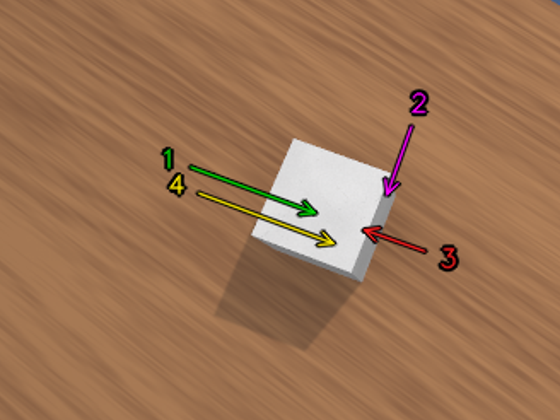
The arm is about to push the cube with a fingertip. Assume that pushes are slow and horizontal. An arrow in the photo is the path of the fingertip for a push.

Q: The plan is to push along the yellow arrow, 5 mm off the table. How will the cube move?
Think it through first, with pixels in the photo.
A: The push goes from (198, 193) to (333, 243).
In the photo, it goes mostly right.
The center of mass is at (329, 213). Projected to the push's height, it's at (334, 220).
The push's line passes below the center of mass.
Pushing right, below the center of mass, turns it counterclockwise.
Answer: It slides, and turns counterclockwise by about 70° (seen from above).
